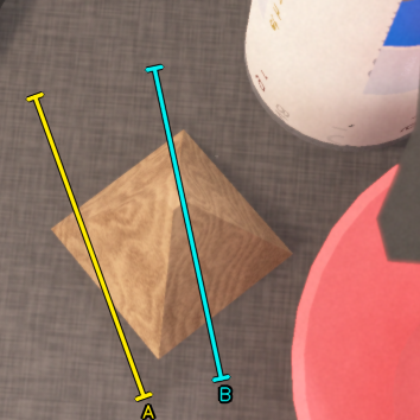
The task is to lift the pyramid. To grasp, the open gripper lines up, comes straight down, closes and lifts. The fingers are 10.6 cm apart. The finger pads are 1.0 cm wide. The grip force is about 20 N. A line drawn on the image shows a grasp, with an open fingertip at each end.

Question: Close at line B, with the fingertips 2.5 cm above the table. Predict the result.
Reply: It slips out of the fingers as they lift.
